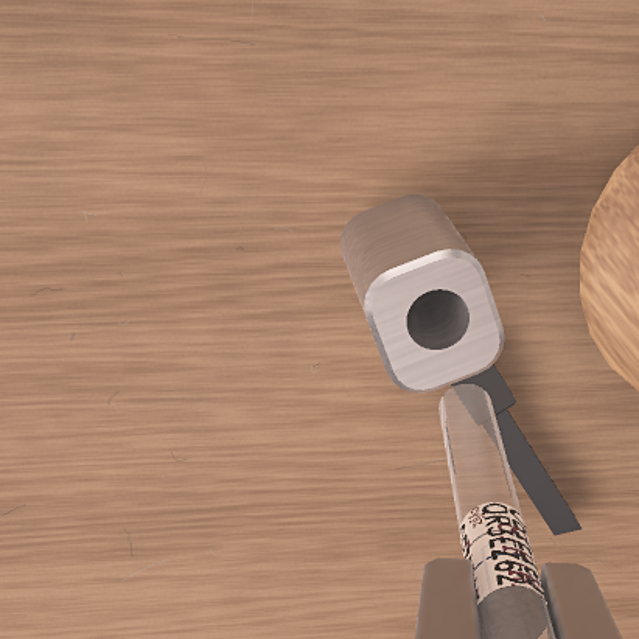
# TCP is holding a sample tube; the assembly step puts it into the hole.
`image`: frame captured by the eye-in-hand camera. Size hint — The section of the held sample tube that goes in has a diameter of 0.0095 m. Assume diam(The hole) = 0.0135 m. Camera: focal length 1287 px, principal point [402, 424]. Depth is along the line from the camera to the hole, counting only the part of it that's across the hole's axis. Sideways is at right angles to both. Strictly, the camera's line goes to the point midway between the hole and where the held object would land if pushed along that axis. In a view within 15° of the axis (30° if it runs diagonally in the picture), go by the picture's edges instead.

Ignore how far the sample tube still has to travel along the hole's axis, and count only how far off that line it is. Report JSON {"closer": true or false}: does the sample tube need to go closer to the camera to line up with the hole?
{"closer": false}
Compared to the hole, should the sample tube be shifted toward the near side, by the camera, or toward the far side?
Toward the far side, 2 mm.
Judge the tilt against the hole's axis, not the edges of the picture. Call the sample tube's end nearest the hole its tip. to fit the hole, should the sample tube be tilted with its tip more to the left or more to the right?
left
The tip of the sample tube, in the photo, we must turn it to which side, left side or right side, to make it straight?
left
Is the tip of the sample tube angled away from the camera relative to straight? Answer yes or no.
yes
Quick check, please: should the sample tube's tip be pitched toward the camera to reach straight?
Yes
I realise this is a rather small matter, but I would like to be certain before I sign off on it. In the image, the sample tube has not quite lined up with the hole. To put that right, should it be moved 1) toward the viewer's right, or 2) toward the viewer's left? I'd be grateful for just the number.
1
